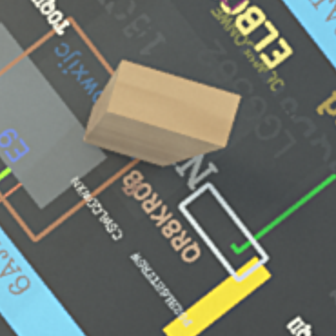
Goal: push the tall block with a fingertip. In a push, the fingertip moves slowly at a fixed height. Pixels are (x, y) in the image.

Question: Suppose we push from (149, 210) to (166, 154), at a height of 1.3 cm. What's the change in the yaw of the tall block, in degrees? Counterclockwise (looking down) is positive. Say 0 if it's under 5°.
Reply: 14
